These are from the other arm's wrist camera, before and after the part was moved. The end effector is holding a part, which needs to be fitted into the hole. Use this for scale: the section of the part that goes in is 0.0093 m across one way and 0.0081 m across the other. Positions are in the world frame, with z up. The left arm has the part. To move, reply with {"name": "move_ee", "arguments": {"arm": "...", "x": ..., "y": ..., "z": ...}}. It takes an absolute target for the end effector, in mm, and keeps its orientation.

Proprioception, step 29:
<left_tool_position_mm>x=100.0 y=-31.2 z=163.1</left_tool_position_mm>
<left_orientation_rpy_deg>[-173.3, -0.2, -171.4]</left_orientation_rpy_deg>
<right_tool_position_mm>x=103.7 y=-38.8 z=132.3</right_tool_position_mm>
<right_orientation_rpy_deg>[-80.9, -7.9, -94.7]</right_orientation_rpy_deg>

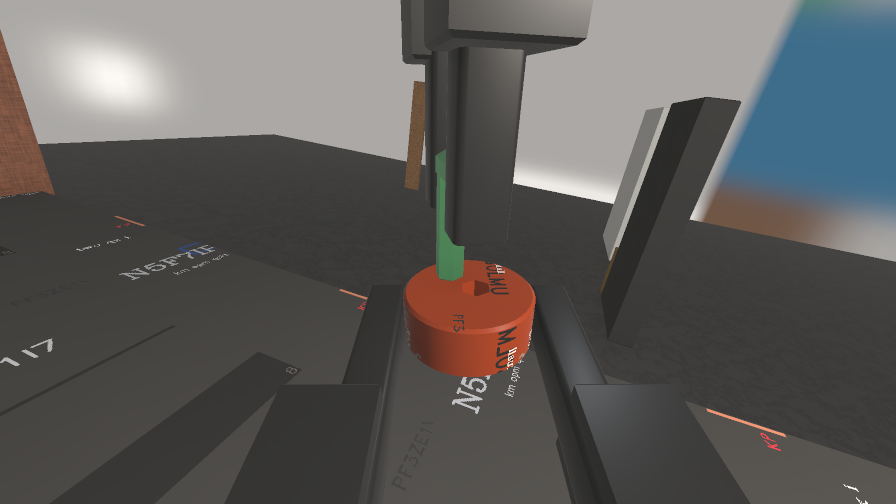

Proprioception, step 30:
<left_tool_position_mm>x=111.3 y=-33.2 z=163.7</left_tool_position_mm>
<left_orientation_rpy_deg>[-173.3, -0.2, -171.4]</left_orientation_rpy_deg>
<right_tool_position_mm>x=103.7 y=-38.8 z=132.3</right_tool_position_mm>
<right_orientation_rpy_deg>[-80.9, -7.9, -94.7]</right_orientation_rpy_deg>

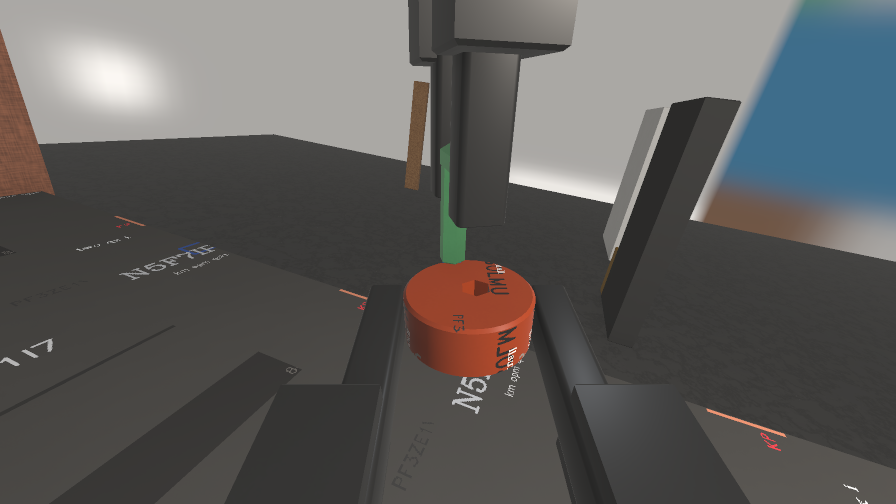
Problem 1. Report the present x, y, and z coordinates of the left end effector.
x=111.3 y=-33.2 z=163.7
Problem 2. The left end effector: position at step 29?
x=100.0 y=-31.2 z=163.1
